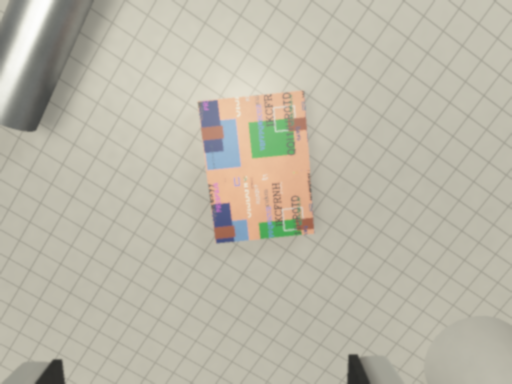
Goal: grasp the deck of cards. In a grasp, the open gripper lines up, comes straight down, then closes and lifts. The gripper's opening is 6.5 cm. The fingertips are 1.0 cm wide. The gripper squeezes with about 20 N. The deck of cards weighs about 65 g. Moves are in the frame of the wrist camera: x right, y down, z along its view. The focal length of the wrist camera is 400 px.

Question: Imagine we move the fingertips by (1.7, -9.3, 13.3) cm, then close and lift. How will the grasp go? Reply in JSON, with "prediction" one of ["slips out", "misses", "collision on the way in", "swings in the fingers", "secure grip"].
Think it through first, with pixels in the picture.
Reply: Open fingertips: (208, 102) and (323, 101)
Their height above the table: 1.1 cm
Way in: a finger hits the deck of cards at (203, 100).
Answer: {"prediction": "collision on the way in"}

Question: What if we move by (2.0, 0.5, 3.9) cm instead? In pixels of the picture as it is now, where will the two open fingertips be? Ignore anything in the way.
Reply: (183, 335) and (379, 332)
